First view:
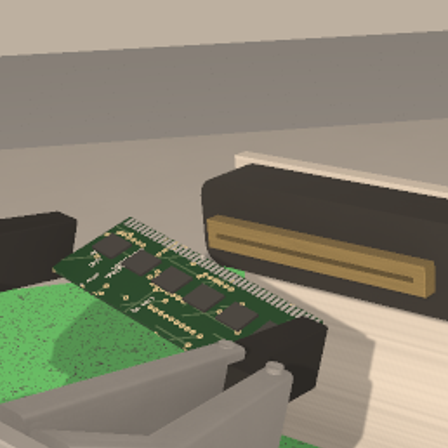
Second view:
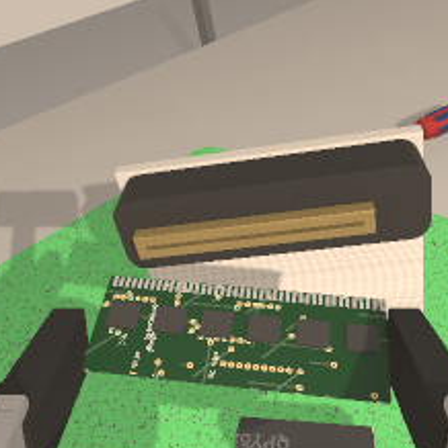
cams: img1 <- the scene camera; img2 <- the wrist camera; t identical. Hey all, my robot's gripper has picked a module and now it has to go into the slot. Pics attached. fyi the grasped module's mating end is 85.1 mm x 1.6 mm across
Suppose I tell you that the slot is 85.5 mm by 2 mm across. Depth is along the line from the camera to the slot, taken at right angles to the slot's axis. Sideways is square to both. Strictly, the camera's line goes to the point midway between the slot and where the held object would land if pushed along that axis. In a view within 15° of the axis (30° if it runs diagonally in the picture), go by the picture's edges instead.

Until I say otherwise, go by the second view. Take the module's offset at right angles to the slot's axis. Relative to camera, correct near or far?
Far

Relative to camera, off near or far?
Near

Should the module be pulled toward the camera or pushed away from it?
pushed

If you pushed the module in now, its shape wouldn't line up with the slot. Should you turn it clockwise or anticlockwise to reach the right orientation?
Turn it anticlockwise.

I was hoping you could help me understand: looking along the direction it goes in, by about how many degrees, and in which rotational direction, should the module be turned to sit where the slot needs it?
10° counterclockwise

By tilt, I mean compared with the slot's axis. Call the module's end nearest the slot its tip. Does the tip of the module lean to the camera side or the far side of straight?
It leans to the camera side, by 15°.

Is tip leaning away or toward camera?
toward

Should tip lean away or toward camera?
away

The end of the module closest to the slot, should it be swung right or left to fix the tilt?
It should be swung left.

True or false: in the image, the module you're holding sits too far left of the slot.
True

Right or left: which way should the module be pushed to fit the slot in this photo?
It should be pushed to the right.

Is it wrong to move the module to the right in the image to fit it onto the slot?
No
